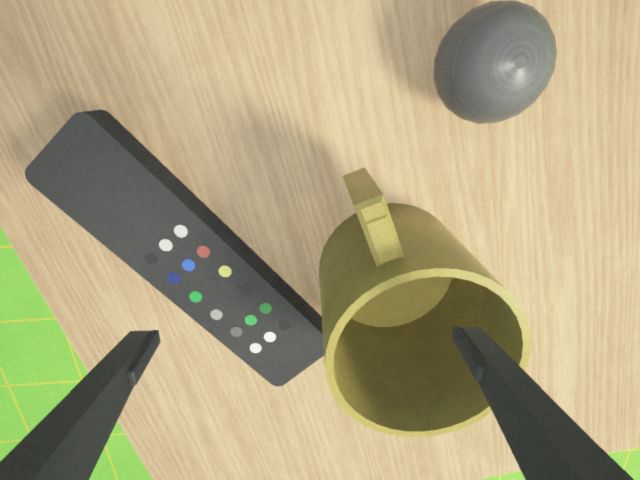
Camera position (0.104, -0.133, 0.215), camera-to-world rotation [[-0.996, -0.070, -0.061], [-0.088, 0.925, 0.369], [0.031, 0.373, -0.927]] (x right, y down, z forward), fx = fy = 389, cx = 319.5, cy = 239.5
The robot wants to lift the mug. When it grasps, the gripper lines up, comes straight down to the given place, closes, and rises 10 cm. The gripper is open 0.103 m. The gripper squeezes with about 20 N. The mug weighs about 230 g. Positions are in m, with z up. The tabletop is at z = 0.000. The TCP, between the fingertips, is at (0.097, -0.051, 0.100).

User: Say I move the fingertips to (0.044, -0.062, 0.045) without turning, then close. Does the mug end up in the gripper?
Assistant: Yes

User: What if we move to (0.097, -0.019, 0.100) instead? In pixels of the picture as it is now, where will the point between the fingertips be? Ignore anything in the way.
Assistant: (301, 404)

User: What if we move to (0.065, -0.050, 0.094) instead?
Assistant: (394, 331)

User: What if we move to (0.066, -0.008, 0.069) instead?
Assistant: (365, 374)
